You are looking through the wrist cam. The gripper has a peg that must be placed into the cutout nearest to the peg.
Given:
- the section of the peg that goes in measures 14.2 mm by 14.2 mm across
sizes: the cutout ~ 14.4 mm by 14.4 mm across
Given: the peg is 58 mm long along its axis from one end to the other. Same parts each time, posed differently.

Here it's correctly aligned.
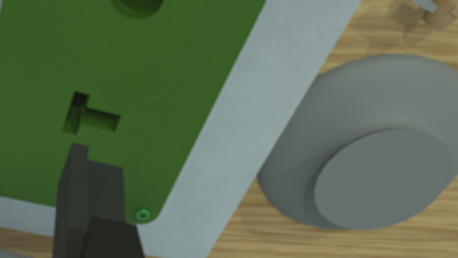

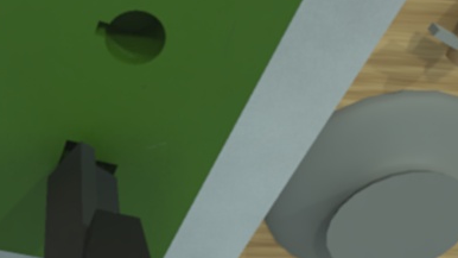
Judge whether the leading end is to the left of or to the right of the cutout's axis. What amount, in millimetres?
0.0 mm
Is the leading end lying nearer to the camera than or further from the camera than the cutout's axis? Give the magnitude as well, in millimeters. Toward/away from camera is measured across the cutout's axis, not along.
0.1 mm further
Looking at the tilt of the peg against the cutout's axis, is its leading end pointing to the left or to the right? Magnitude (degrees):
2° left
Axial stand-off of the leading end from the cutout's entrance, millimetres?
0.7 mm

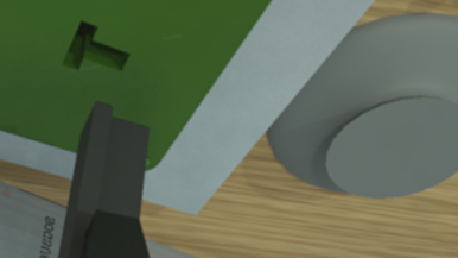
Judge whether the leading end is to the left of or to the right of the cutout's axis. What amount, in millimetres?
5.6 mm right
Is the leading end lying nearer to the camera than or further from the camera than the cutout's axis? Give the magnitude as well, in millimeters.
5.5 mm further
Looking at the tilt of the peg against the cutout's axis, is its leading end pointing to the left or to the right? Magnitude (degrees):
4° right
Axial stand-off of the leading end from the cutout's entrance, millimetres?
18.4 mm

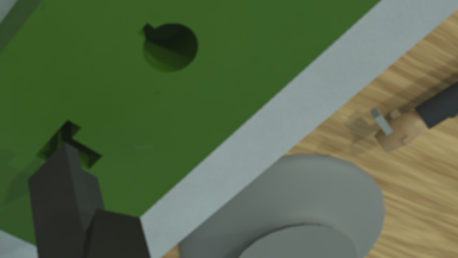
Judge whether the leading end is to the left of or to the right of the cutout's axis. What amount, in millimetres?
1.6 mm left
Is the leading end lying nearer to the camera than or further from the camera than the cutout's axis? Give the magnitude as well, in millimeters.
0.9 mm nearer
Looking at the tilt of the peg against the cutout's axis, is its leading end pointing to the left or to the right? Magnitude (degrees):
7° left
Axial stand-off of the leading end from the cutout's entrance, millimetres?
8.9 mm

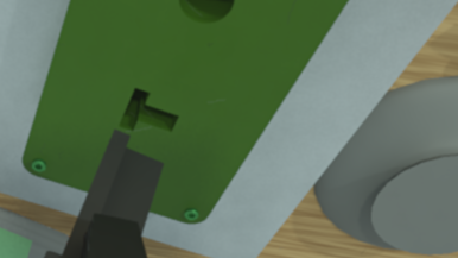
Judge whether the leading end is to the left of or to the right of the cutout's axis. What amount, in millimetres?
2.8 mm left
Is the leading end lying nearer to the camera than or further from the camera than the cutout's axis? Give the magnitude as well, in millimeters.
4.3 mm nearer
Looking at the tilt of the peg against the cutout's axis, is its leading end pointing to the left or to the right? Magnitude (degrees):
8° right
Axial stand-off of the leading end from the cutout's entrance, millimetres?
22.7 mm

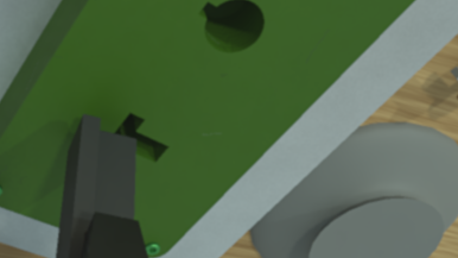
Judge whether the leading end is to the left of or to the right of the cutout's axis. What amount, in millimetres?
8.1 mm left
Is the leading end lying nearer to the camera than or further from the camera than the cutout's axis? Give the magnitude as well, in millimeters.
6.0 mm nearer
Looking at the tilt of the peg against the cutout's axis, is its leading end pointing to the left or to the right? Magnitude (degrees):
7° right
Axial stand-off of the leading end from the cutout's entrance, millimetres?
3.1 mm

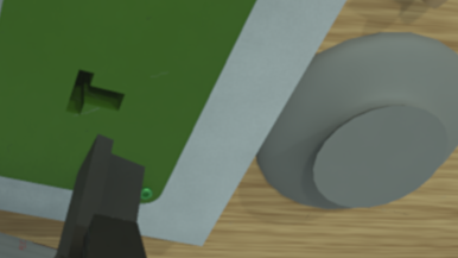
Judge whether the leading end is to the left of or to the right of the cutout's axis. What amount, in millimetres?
3.7 mm right
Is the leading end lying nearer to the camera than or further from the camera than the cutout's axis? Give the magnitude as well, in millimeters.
1.2 mm further
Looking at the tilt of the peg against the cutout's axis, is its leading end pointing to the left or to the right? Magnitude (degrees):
10° right
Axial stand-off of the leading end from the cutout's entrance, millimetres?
26.6 mm

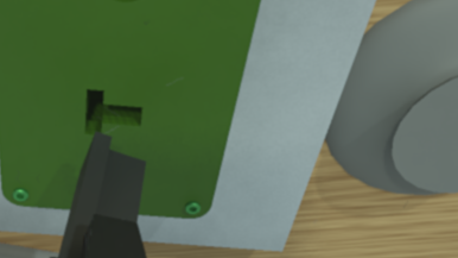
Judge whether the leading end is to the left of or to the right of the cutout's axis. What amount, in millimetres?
1.3 mm right
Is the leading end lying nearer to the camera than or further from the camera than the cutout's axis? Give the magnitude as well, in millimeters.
4.1 mm further
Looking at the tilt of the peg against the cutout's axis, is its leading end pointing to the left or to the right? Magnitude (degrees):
5° right
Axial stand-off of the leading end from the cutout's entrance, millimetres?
12.0 mm
